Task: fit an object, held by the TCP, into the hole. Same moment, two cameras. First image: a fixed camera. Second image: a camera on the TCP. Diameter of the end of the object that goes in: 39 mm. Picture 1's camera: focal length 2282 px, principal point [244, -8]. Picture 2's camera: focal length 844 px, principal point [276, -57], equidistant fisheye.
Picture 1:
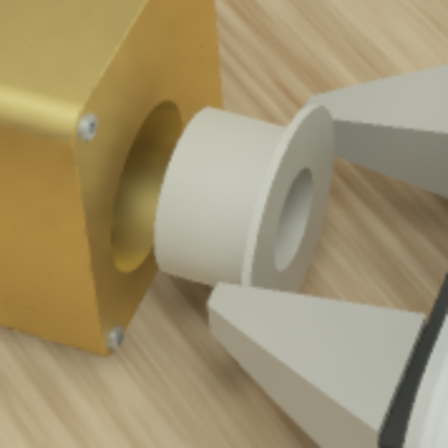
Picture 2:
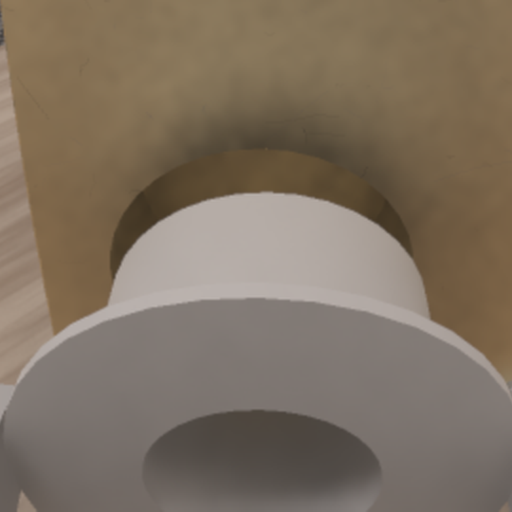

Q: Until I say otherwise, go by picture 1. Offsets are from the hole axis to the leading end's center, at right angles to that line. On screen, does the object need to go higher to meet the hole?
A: No

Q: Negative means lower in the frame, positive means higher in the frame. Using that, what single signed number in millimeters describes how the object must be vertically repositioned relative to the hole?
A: -2 mm
